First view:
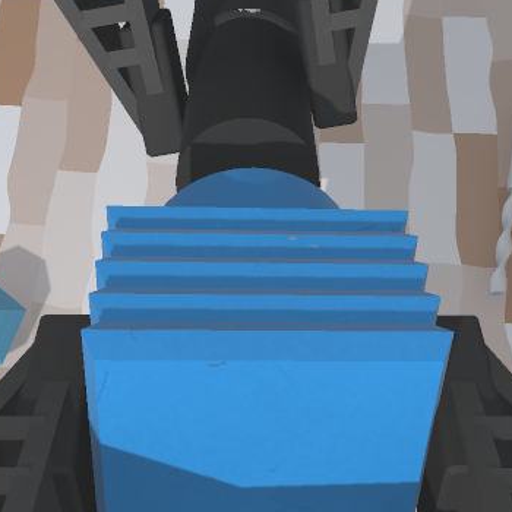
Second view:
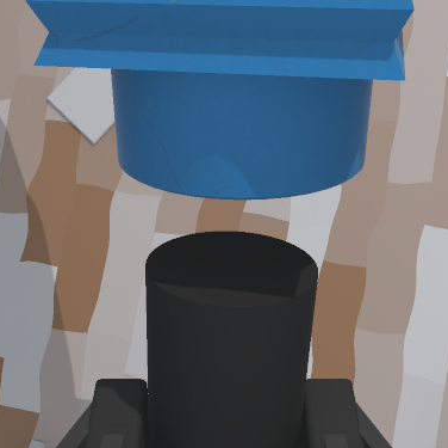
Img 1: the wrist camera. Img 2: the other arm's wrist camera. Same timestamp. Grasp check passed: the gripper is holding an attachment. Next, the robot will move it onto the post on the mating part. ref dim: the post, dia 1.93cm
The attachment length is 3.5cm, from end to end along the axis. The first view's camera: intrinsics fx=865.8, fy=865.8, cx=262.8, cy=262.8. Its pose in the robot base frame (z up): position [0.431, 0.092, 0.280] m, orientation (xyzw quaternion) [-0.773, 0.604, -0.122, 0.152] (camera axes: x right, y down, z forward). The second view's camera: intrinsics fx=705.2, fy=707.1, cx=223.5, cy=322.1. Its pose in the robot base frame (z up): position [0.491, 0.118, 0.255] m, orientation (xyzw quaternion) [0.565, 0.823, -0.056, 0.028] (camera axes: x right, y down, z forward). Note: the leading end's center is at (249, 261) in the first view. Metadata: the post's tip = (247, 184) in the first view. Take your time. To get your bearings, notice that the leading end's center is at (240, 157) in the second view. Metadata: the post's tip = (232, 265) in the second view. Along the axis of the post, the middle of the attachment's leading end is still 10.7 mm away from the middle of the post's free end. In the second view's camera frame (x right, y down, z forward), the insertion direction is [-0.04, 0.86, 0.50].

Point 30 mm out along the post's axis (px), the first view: (247, 324)
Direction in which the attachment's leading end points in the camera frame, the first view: [-0.05, -0.55, 0.83]
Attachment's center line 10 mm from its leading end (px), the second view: (241, 62)
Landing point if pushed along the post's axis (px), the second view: (236, 246)
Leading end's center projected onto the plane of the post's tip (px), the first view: (249, 217)

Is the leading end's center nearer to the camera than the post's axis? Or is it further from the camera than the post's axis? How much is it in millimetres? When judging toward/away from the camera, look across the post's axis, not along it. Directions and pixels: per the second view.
5.1 mm further

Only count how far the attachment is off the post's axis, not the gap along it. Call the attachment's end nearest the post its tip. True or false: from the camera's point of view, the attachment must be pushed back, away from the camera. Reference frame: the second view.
False

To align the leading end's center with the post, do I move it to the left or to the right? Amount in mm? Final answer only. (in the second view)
0.4 mm left
